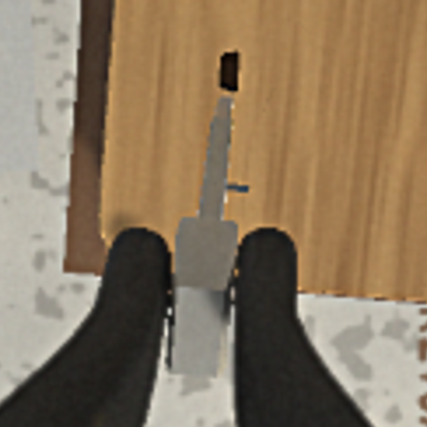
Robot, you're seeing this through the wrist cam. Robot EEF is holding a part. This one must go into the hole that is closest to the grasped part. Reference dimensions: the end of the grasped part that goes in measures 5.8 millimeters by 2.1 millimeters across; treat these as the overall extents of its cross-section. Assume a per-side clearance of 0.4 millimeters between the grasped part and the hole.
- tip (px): (223, 113)
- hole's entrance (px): (229, 71)
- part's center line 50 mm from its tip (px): (206, 260)
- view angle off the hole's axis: 17 deg
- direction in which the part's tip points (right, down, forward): [0.00, -0.22, 0.98]
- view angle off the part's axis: 19 deg
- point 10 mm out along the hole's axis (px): (226, 92)
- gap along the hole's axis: 12 mm
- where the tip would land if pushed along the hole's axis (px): (226, 87)
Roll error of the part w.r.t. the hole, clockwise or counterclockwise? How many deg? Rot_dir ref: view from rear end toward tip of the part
0 deg
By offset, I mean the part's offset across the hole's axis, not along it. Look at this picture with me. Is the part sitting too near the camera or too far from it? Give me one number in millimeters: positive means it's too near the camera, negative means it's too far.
-3 mm
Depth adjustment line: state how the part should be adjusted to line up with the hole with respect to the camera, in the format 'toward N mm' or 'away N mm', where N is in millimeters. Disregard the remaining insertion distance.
toward 3 mm
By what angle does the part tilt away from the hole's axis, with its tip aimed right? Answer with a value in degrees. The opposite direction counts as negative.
0
